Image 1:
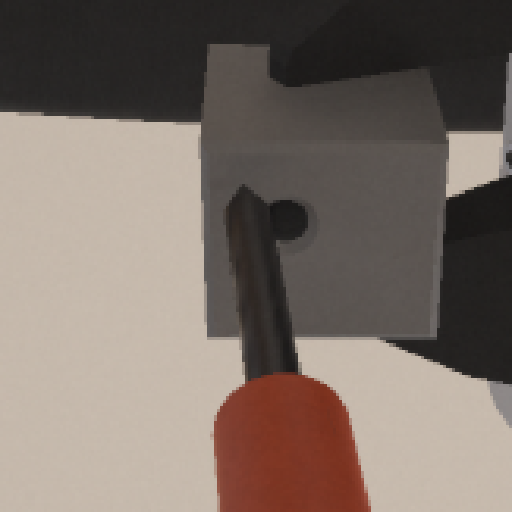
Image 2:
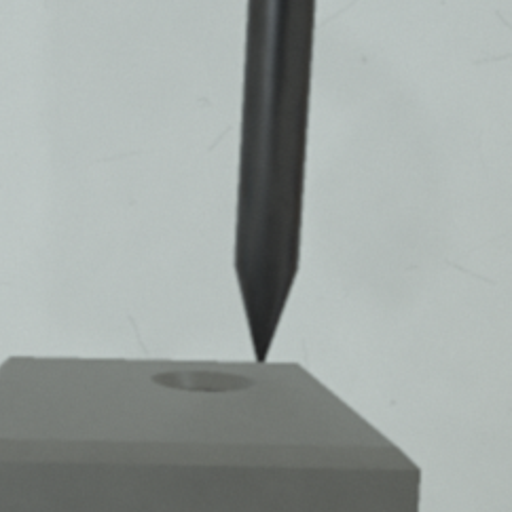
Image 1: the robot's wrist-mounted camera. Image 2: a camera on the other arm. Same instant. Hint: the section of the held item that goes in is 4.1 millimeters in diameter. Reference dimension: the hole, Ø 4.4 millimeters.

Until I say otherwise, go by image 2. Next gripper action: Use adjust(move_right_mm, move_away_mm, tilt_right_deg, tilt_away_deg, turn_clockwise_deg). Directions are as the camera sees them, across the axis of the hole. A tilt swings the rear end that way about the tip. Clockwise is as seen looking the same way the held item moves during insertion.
adjust(-3.5, -4.4, -1, 4, 0)

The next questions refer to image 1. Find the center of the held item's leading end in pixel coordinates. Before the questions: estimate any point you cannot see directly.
x=243, y=187

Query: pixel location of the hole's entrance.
x=285, y=225

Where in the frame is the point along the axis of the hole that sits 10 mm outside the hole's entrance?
x=286, y=274

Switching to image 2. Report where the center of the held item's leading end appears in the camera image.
x=260, y=361

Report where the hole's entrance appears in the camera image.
x=202, y=380

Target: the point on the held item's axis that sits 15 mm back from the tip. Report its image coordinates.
x=274, y=122

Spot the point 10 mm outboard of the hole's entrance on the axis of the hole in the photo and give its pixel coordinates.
x=208, y=212

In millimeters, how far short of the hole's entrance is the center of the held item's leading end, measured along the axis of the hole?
0.6 mm

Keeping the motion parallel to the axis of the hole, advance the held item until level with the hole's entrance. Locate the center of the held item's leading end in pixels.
x=260, y=370

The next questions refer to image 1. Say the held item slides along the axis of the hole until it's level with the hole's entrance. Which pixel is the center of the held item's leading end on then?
x=243, y=185
